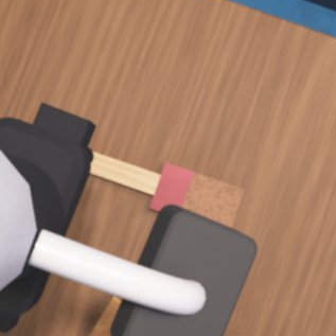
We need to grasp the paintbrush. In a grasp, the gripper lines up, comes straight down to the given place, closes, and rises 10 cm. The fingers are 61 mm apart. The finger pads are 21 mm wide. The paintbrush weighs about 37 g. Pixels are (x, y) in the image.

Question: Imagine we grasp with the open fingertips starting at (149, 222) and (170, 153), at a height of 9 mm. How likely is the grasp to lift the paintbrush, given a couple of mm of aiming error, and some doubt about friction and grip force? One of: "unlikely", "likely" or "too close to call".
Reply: likely
